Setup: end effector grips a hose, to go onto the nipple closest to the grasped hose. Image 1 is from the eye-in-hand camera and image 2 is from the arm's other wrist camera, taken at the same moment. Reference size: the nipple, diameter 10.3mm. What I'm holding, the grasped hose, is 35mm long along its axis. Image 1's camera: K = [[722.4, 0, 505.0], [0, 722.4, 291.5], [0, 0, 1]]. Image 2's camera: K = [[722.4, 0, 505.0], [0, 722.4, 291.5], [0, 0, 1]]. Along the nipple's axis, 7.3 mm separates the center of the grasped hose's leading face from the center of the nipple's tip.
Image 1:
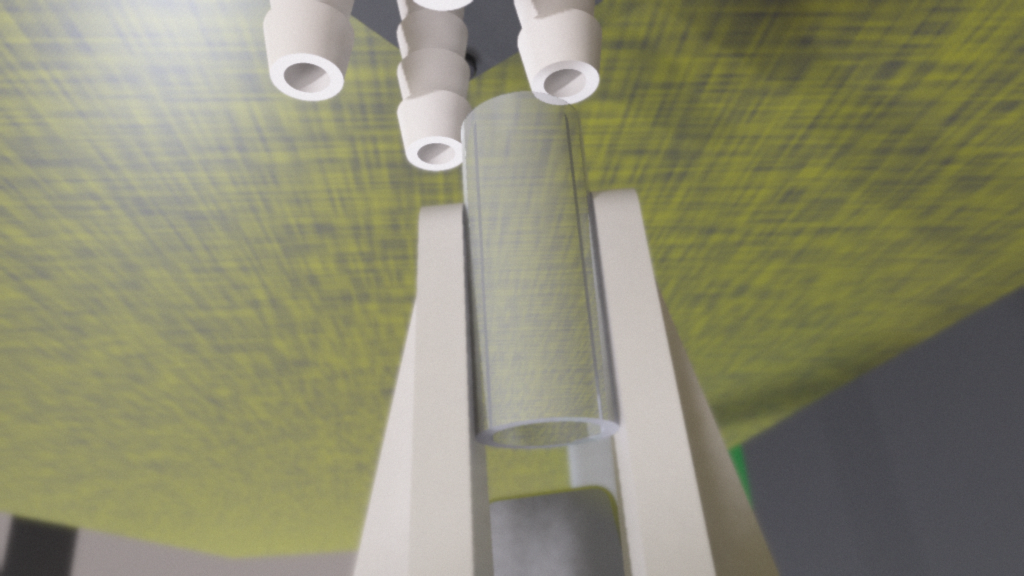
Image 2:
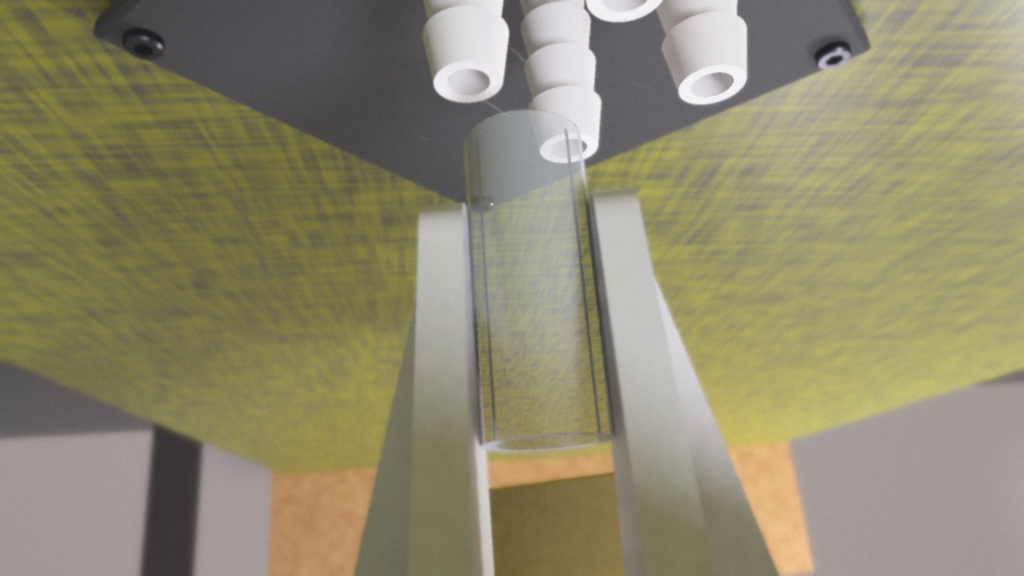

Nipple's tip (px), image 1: (565, 83)
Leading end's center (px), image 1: (521, 128)
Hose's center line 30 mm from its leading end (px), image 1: (543, 386)
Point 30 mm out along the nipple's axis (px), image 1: (592, 318)
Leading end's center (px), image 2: (522, 141)
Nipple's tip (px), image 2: (468, 82)
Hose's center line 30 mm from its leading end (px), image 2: (543, 396)
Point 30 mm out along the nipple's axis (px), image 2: (483, 328)
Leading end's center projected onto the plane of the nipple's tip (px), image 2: (517, 87)
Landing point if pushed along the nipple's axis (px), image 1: (516, 77)
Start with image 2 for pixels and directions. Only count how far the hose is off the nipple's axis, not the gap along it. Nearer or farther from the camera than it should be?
farther
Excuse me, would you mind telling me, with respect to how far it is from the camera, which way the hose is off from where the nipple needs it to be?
Too far from the camera
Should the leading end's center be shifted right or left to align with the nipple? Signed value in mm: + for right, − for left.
-6
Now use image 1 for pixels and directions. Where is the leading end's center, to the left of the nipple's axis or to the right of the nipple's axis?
Left
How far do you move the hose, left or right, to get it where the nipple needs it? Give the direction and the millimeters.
6 mm right
